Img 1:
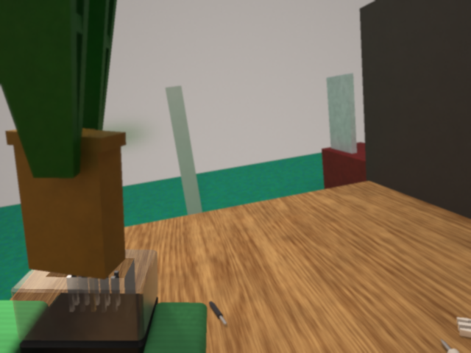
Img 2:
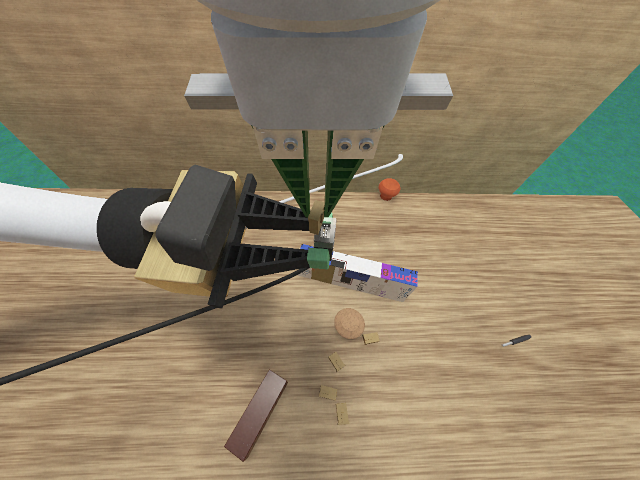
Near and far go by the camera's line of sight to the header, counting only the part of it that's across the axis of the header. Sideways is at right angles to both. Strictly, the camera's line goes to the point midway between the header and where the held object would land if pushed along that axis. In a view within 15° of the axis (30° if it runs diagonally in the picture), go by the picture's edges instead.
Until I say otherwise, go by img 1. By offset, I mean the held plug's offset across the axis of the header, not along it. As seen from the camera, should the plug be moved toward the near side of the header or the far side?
far
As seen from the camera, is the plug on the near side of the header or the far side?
near
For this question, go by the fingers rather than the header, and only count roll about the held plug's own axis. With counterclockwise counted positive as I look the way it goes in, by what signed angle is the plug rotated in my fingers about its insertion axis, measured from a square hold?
-18°
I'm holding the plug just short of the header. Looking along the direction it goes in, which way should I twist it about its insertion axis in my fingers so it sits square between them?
Counterclockwise
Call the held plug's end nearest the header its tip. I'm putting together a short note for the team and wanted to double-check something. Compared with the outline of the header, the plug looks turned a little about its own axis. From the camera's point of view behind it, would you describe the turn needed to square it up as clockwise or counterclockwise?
Counterclockwise
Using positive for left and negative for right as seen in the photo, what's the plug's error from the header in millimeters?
+2.1 mm
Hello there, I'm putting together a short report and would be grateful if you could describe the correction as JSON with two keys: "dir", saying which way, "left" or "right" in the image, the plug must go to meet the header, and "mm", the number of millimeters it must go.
{"dir": "right", "mm": 2.1}
